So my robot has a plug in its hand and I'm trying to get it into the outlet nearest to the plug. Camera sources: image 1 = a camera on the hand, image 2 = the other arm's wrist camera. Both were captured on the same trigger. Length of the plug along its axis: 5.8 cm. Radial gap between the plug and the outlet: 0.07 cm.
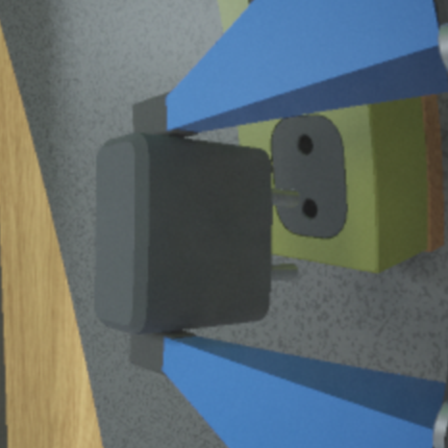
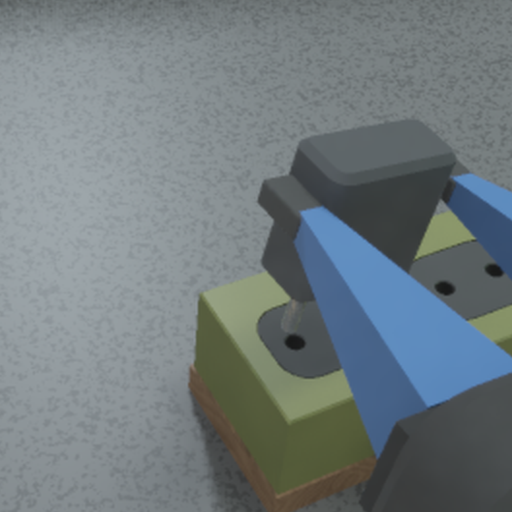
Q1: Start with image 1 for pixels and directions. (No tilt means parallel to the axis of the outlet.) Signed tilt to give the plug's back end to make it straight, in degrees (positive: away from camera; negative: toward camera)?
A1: +2°
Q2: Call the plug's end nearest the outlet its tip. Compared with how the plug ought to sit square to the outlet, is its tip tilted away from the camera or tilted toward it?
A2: Away from the camera
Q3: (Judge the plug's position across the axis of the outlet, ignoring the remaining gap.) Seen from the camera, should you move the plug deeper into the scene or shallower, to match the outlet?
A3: Deeper
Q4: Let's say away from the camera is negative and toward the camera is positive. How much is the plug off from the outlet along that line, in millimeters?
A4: +8.1 mm
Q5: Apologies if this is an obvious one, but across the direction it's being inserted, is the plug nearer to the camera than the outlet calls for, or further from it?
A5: nearer
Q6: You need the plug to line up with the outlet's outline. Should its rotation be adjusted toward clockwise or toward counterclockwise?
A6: It should be adjusted toward clockwise.
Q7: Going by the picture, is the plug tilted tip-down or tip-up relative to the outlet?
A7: tip-down
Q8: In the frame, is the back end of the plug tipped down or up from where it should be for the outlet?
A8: up
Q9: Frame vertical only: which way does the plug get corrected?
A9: Toward the top
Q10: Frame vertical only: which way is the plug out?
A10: Toward the bottom
